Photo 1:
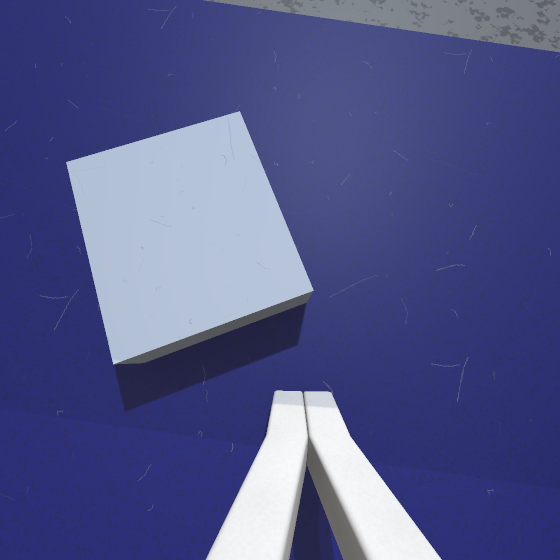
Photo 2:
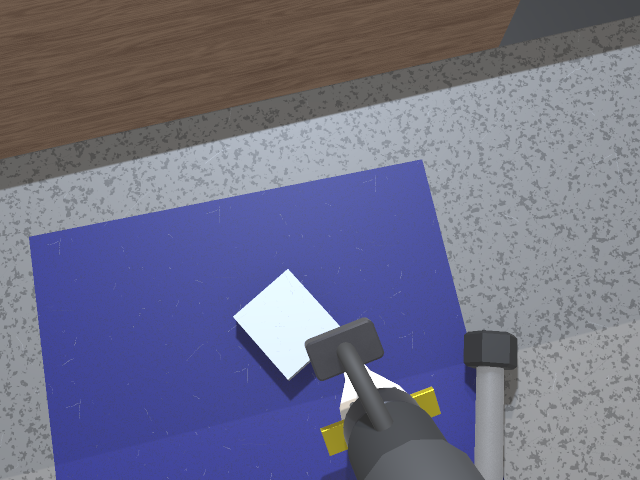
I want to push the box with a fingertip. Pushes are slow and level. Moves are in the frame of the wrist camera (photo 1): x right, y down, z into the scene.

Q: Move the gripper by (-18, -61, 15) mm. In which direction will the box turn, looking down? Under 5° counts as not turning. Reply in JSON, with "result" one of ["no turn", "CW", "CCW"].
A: {"result": "CCW"}
